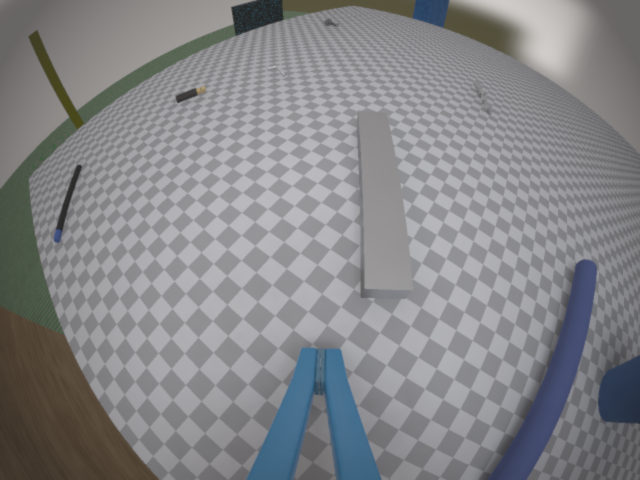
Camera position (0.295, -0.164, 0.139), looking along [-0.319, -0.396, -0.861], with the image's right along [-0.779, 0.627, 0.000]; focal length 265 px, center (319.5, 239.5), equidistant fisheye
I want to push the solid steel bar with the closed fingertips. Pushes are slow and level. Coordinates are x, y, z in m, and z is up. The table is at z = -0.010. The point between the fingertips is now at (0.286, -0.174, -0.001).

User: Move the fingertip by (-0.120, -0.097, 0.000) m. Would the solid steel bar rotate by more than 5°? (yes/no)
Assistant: no

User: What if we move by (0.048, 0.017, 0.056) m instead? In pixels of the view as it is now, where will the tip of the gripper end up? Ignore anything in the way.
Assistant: (233, 465)

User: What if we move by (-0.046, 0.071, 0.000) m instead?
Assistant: (467, 388)
